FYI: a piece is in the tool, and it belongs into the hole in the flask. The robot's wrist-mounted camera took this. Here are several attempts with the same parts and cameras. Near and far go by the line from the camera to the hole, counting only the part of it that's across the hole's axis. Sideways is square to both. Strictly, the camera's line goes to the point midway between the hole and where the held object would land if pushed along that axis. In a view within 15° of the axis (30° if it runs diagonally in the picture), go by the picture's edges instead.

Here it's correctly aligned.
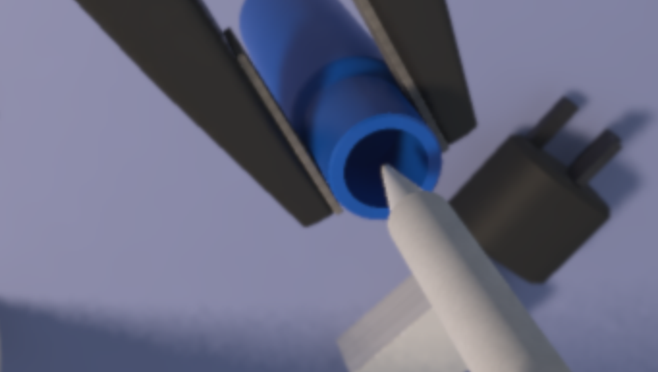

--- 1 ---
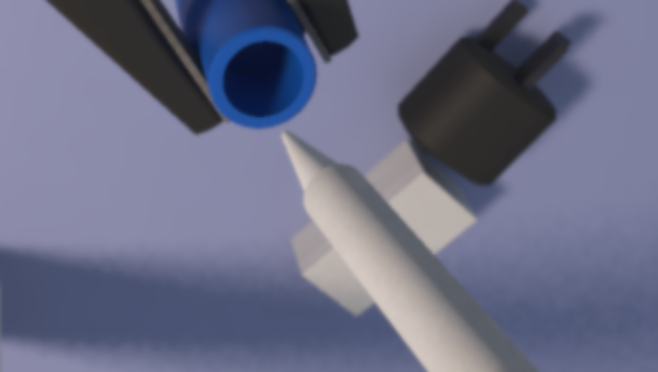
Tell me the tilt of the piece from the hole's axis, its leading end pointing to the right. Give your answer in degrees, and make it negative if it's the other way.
-10
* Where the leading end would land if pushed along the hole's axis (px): [270, 90]

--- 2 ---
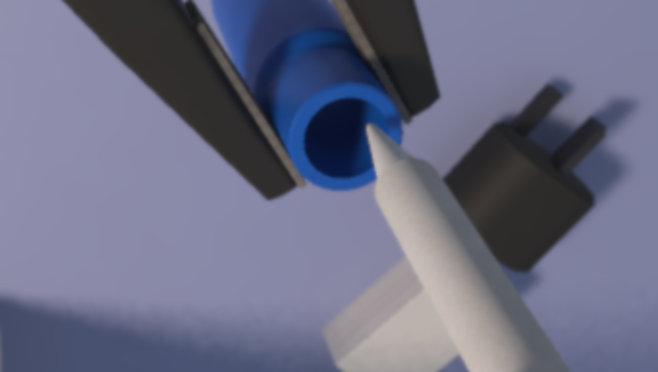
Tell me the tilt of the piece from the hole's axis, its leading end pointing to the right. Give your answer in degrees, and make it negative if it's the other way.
-2
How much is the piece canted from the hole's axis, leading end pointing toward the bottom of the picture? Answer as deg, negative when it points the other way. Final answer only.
-5
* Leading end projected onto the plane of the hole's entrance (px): [368, 123]
